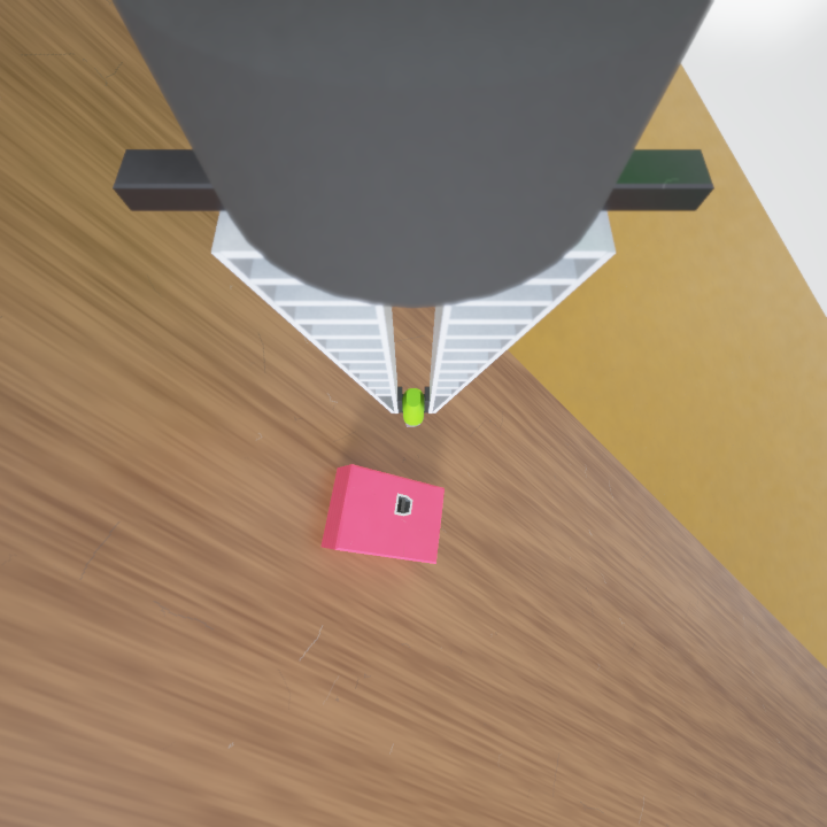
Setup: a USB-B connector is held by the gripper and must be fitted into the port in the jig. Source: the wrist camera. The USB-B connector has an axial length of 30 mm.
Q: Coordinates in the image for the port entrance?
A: (403, 505)
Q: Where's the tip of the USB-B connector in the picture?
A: (413, 419)
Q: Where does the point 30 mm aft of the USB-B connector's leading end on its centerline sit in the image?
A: (413, 398)
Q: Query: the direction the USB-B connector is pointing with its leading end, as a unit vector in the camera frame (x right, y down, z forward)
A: [0.00, 0.34, 0.94]
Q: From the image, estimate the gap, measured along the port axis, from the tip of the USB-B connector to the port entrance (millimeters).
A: 14.4 mm
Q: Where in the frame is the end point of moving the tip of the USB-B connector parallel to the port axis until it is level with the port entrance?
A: (399, 425)
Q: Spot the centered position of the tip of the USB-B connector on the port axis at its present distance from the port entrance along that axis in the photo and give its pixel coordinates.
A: (418, 504)
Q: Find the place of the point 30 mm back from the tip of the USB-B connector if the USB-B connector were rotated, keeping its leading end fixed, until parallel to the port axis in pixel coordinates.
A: (448, 406)
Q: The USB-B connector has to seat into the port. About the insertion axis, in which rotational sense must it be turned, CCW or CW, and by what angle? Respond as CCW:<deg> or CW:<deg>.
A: CW:8
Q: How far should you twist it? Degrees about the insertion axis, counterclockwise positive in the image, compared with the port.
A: -8
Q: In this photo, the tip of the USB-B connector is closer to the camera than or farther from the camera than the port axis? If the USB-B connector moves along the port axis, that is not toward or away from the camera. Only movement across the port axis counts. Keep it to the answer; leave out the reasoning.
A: Farther
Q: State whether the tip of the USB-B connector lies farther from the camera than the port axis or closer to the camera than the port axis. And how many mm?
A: Farther, 7.2 mm
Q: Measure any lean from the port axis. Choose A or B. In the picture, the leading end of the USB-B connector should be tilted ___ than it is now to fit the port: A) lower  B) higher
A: B
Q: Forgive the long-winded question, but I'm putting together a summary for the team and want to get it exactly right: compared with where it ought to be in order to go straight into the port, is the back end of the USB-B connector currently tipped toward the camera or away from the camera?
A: Toward
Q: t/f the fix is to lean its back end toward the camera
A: false
